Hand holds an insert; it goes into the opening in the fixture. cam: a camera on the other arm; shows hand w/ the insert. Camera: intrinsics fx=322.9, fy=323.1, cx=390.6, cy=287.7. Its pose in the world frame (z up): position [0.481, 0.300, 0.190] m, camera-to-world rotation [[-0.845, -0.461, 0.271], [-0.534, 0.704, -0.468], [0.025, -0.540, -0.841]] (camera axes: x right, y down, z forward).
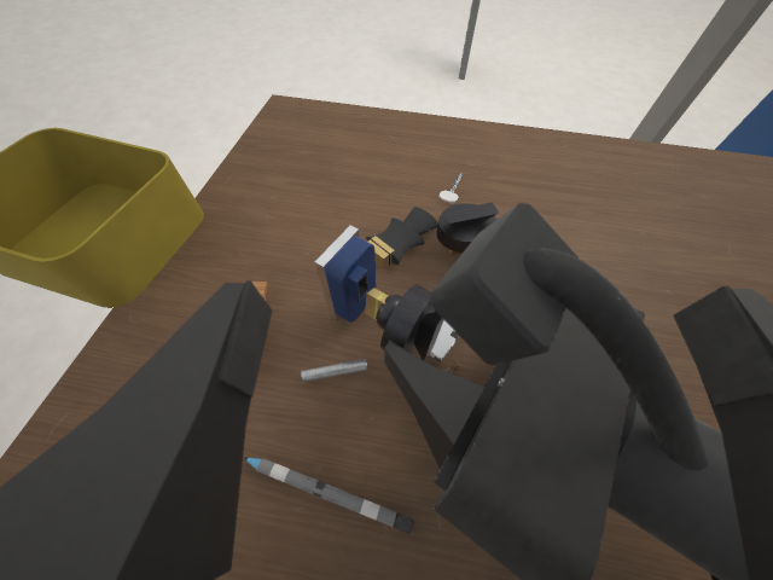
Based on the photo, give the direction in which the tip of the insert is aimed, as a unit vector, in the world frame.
[1.00, -0.02, -0.01]
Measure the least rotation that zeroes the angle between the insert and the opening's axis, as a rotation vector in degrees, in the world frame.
[0, -1, 1]
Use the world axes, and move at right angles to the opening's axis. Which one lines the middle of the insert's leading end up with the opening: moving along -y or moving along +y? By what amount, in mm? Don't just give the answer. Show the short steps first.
Move toward the bottom of the picture ≈ -5.2 mm, along [0.00, 0.90, -0.44]
Move to the far side ≈ 3.1 mm, along [0.00, -0.44, -0.90]
y: -5.2 × 0.9 + 3.1 × -0.44 = -6.0 mm
=> -y, 6.0 mm
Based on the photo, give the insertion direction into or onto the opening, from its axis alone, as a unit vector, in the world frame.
[1.00, 0.00, 0.00]
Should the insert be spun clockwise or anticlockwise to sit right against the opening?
anticlockwise
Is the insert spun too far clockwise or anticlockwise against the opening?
clockwise
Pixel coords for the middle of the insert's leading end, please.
[369, 299]
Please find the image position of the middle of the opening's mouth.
[363, 286]
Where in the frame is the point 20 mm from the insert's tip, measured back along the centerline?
[395, 315]
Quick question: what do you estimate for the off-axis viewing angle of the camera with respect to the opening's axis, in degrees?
70 deg
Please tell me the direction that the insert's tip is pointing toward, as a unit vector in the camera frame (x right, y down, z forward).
[-0.84, -0.47, 0.29]
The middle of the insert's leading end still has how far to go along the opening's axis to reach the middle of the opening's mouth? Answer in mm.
9.1 mm
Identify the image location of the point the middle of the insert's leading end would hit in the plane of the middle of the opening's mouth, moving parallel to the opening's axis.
[357, 293]
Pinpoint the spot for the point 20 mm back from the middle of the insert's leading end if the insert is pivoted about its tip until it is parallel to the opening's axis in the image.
[396, 314]
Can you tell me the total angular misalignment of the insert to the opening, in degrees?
1 deg
